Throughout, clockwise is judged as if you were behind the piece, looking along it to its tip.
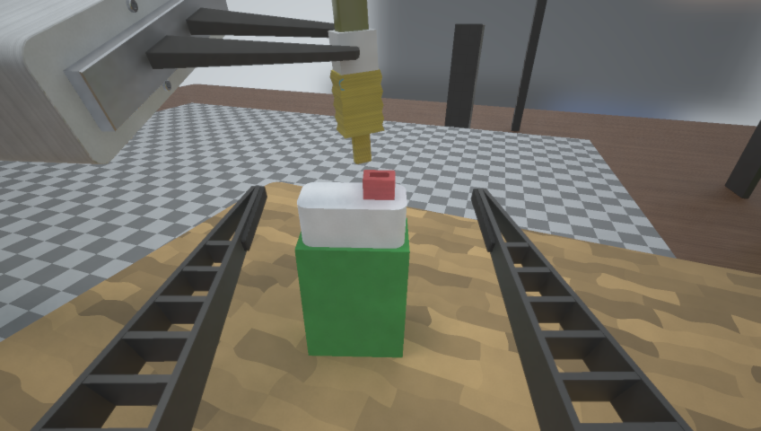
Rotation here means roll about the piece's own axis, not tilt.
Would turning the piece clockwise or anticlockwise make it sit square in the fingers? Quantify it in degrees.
25° clockwise
